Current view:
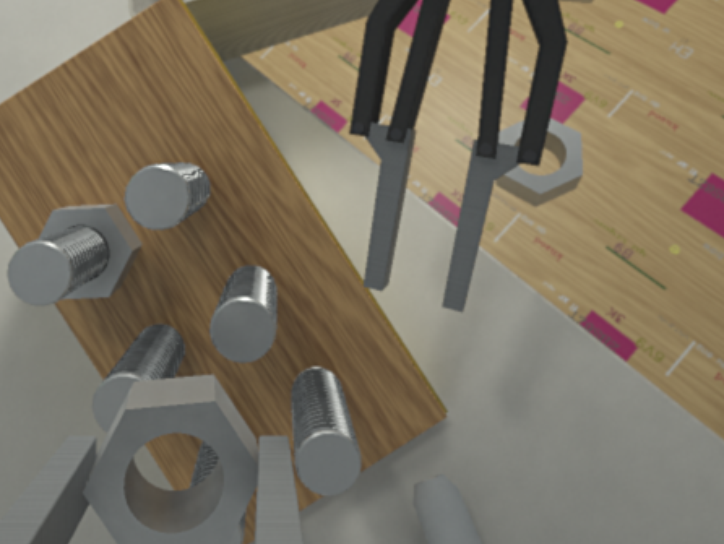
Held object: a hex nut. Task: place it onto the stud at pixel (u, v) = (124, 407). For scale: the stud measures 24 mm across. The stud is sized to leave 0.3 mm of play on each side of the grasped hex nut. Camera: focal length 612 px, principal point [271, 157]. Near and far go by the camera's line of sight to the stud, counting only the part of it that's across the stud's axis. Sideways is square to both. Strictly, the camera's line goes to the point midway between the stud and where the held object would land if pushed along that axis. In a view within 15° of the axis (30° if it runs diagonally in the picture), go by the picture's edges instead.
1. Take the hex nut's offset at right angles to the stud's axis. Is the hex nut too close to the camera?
Yes.
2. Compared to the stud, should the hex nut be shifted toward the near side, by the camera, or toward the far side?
Toward the far side, 18 mm.
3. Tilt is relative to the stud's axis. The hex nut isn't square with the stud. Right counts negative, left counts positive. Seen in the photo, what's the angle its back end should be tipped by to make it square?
6°
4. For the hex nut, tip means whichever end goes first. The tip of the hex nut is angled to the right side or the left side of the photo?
It is angled to the left side.
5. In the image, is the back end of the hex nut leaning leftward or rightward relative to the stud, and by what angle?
Rightward, 6°
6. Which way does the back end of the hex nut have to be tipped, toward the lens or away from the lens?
Away from the lens
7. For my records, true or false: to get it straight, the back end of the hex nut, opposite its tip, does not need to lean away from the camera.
False
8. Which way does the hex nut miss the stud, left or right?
right
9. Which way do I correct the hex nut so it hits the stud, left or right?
left
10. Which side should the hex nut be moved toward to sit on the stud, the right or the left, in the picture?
left
